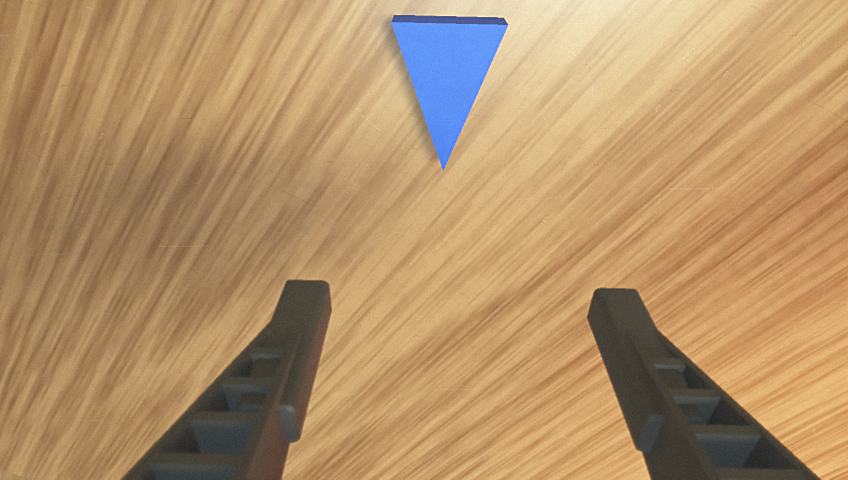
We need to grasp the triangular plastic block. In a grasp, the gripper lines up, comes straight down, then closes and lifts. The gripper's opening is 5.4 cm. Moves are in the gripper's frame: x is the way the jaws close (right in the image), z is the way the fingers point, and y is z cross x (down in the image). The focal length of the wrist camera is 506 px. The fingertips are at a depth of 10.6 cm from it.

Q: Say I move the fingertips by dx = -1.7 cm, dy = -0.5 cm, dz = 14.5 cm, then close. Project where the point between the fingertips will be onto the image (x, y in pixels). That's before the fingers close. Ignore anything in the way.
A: (407, 77)

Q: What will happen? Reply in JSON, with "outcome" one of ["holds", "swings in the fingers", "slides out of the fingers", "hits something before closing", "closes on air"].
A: {"outcome": "hits something before closing"}

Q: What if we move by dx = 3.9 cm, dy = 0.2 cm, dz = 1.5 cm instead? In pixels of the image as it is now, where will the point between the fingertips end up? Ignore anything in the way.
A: (622, 269)

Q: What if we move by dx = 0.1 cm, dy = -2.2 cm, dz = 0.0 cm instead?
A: (470, 212)

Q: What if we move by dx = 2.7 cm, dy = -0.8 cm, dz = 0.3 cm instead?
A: (593, 261)

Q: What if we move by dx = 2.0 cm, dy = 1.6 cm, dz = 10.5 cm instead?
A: (496, 160)
